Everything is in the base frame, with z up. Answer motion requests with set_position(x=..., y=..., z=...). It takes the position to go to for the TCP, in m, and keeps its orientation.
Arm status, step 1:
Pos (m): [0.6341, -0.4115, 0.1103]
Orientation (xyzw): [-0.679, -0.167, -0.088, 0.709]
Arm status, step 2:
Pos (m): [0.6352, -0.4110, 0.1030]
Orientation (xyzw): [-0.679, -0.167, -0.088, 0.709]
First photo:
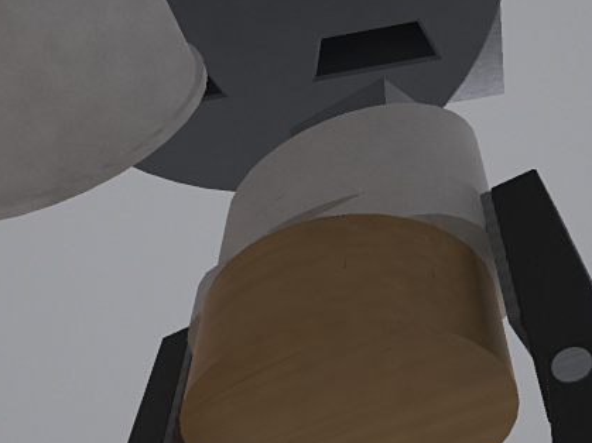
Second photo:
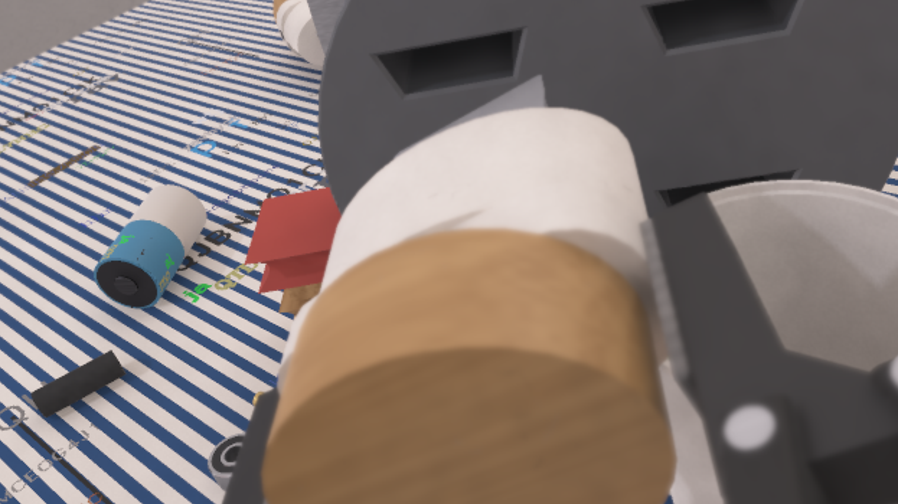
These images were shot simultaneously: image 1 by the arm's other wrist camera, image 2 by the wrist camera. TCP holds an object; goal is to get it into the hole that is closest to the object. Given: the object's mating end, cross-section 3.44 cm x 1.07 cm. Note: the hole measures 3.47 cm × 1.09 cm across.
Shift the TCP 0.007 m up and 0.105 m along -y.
set_position(x=0.6352, y=-0.5160, z=0.1100)
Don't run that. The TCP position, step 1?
[0.6341, -0.4115, 0.1103]
